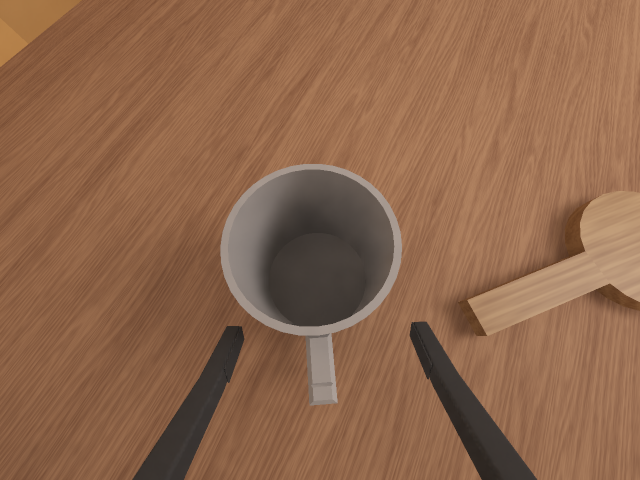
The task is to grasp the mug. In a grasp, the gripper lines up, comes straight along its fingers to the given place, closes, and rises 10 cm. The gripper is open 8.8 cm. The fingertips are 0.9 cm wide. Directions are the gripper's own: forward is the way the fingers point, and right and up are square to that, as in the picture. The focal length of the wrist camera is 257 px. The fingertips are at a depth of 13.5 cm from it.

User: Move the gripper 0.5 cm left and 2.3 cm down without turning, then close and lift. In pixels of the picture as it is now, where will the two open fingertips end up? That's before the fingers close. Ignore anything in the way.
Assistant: (241, 362) and (396, 359)

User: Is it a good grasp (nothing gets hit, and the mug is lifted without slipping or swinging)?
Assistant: Yes.
